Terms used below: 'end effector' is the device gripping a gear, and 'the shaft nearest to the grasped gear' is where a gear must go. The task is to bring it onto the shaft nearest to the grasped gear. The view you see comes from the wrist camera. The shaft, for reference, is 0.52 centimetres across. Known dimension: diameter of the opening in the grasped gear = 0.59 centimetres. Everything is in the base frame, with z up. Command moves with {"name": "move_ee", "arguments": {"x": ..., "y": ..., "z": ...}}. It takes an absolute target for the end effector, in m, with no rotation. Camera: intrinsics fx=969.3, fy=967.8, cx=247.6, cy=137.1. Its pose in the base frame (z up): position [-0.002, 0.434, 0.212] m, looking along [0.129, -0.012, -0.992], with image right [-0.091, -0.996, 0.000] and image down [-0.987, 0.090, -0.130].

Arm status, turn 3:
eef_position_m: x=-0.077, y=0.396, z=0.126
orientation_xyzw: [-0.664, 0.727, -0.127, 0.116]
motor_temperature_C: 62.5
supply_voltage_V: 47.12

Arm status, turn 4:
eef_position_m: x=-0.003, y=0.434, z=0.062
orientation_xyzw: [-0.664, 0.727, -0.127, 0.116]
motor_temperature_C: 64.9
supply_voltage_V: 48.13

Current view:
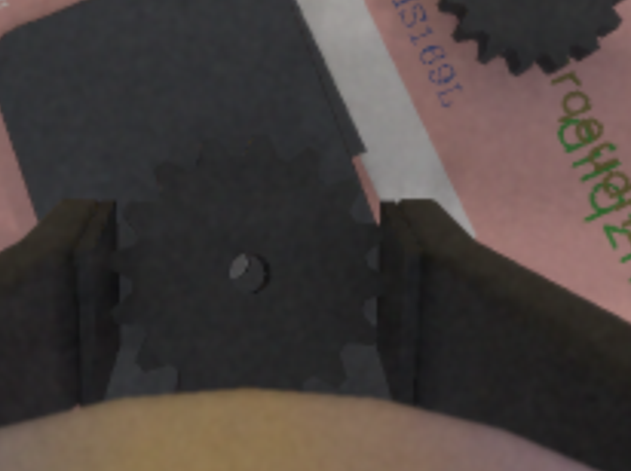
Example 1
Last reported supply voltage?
48.13 V
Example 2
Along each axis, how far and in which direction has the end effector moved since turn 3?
x=0.074, y=0.038, z=-0.064
